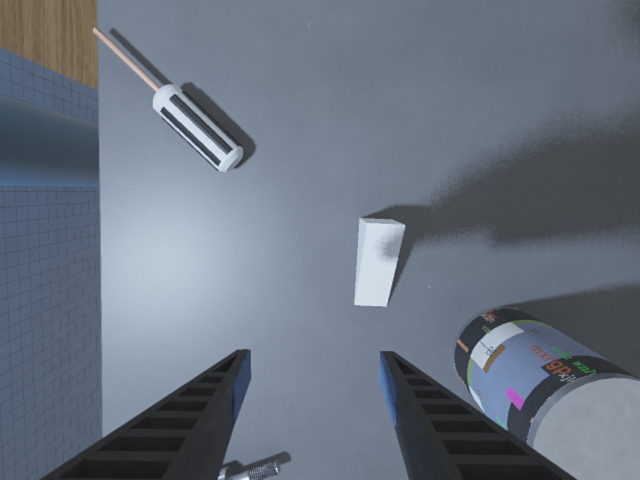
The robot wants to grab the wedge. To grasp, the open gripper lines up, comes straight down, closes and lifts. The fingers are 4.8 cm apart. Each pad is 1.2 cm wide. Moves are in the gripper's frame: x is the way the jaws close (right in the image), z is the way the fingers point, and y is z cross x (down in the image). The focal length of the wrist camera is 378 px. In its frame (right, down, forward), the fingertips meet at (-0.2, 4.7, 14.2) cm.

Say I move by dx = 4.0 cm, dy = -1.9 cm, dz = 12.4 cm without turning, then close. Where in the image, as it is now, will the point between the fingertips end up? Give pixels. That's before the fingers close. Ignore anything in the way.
(374, 257)

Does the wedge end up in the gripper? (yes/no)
yes
